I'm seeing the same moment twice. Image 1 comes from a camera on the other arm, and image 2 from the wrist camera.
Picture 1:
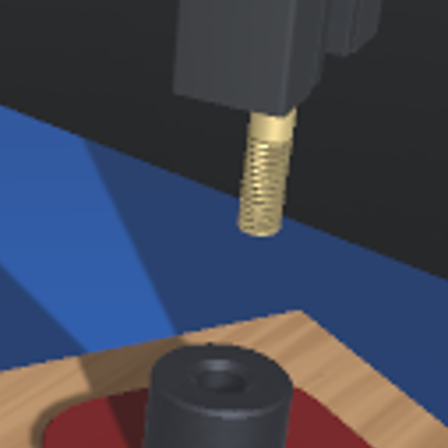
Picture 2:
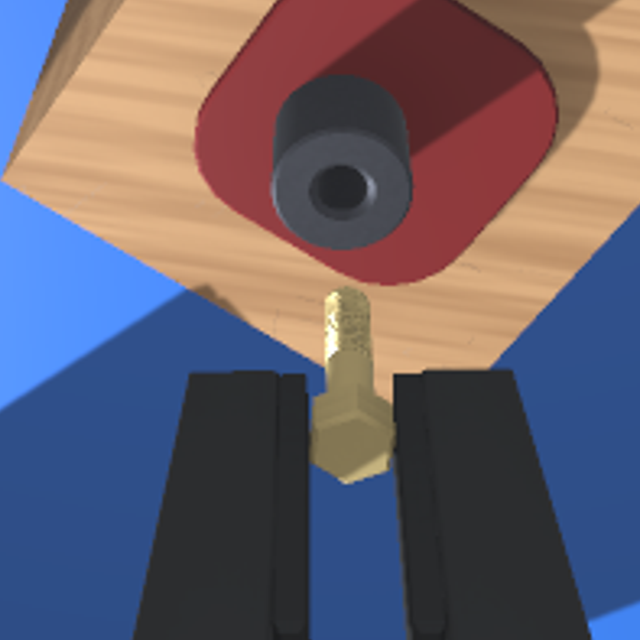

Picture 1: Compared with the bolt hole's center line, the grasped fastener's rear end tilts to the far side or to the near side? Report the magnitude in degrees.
0°
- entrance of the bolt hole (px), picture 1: [222, 376]
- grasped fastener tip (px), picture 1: [258, 226]
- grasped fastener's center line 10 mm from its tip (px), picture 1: [271, 124]
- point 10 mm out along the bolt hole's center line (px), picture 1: [233, 283]
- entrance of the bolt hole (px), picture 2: [342, 192]
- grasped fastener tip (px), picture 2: [346, 304]
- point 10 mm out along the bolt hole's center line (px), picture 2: [344, 248]
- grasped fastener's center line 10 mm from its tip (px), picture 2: [349, 375]
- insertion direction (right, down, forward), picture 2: [0.06, -0.41, 0.91]
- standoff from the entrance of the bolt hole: 16.3 mm
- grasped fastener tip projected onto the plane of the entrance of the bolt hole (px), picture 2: [343, 206]
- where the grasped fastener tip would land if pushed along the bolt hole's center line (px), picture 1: [238, 380]
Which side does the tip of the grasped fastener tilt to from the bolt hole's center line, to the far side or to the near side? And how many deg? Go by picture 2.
0°
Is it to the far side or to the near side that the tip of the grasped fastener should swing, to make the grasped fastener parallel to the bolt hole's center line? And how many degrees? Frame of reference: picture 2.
0°
